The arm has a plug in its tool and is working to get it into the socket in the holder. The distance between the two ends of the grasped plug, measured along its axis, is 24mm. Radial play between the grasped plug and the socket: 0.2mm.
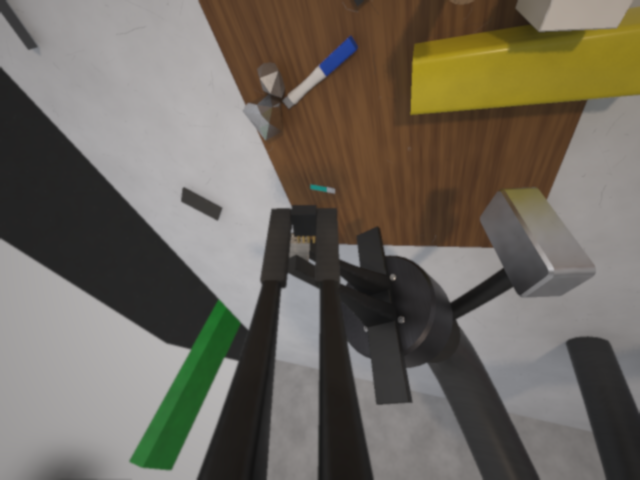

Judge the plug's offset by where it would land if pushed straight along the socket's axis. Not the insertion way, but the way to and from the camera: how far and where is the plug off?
1.9 mm too close to the camera
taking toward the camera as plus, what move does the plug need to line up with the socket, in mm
-1.9 mm
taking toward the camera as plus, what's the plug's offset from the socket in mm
+1.9 mm
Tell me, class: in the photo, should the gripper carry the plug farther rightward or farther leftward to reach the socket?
It should carry it farther leftward.
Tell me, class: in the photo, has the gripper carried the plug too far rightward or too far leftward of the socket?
It has carried it too far rightward.
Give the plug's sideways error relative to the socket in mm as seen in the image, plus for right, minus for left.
+4.3 mm
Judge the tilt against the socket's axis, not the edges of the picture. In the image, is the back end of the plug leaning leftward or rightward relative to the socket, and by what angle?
Leftward, 4°
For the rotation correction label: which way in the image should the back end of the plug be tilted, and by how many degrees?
Right, 4°
